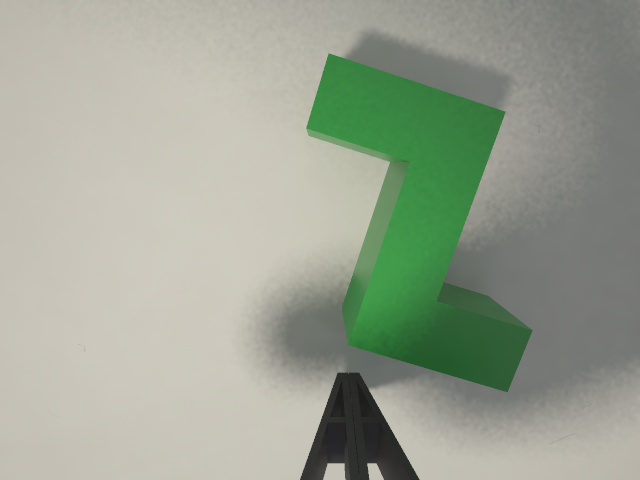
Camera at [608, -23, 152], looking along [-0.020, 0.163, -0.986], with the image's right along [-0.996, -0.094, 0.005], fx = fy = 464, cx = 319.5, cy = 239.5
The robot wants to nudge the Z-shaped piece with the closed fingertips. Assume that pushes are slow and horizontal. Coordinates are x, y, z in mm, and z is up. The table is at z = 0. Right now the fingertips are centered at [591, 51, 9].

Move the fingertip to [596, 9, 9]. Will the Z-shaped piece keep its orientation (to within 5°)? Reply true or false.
false
